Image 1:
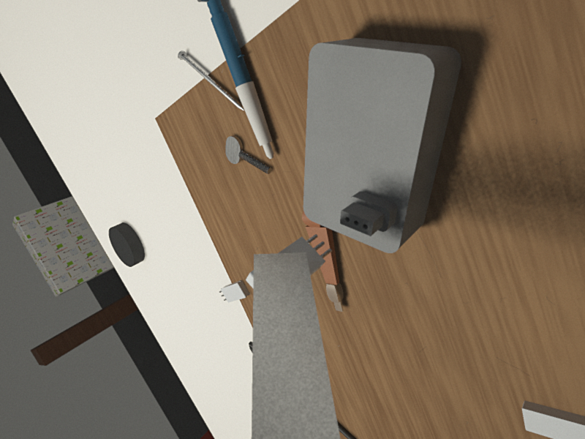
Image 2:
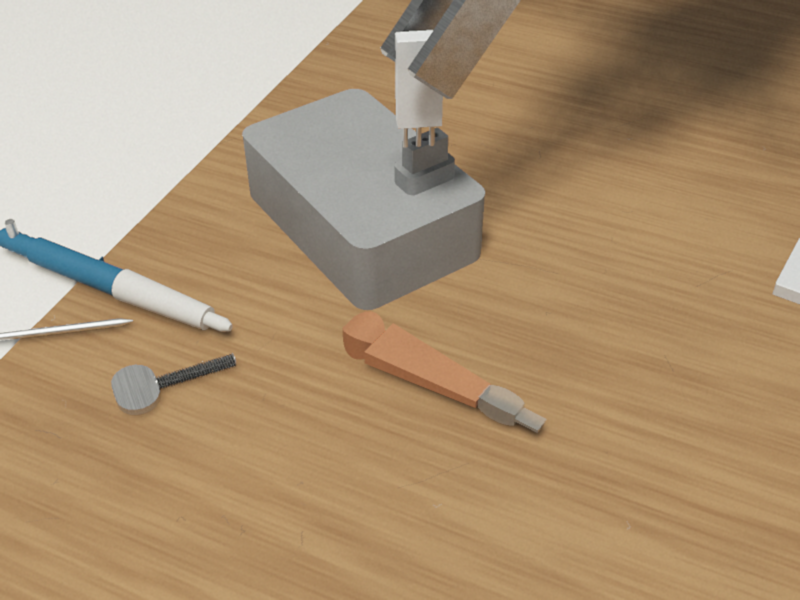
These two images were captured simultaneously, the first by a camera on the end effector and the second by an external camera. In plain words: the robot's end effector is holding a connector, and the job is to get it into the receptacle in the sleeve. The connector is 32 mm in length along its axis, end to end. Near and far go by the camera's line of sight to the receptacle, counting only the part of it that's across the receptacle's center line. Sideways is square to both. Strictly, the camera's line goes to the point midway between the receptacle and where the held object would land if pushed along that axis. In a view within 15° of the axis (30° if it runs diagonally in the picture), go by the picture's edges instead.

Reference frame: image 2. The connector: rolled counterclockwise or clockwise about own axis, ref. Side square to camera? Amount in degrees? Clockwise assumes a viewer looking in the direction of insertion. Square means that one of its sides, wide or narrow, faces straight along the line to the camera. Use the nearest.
Counterclockwise, 8 degrees
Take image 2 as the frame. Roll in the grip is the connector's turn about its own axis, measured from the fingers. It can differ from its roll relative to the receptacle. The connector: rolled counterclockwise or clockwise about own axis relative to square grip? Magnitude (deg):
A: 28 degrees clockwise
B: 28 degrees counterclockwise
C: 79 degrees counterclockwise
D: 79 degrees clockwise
A
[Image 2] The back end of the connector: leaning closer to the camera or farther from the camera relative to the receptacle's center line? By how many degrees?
0 degrees
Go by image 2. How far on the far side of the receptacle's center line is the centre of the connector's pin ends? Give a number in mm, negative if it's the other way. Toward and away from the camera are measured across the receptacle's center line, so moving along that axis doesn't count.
-12.0
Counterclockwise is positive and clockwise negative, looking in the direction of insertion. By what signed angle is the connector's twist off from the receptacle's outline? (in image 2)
-28°
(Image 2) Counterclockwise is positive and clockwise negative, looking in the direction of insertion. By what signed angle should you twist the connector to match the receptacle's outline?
+28°
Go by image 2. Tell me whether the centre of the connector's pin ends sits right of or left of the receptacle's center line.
Left
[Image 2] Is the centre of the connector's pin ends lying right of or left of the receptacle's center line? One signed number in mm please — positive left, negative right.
1.8
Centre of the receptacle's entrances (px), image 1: [355, 223]
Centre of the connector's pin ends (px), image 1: [323, 242]
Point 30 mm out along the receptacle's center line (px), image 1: [301, 265]
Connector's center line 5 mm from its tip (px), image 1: [314, 249]
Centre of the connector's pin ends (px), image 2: [418, 145]
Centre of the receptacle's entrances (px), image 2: [425, 138]
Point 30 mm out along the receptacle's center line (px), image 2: [426, 41]
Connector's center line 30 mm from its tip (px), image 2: [419, 43]
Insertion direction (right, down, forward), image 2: [0.00, 0.72, 0.69]
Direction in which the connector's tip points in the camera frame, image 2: [0.00, 0.72, 0.69]
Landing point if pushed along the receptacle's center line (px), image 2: [418, 164]
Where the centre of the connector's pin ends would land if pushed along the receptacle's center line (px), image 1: [333, 235]
